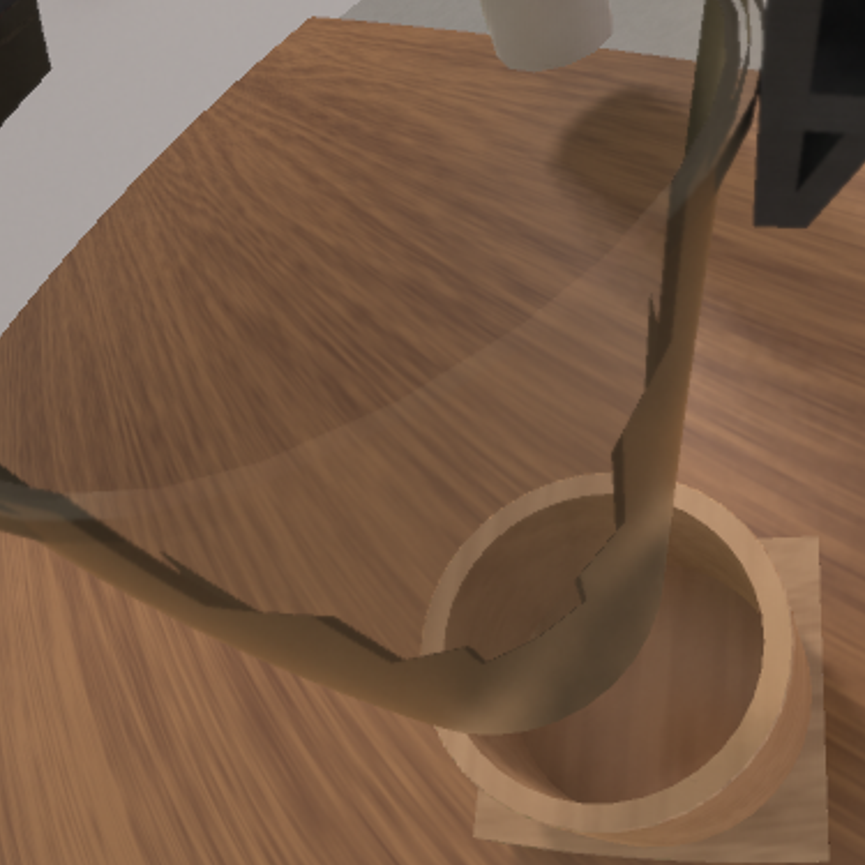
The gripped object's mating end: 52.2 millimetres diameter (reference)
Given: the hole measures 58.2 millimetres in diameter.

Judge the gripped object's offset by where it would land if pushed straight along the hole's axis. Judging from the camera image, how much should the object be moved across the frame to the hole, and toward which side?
8 mm toward the right

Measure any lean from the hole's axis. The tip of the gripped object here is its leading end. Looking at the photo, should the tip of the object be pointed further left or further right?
It should be pointed further right.

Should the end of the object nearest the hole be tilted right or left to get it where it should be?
right

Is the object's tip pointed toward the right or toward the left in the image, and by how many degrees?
Toward the left, 9°

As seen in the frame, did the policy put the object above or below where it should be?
Above

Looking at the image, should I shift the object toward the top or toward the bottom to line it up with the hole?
Shift it toward the bottom of the image.
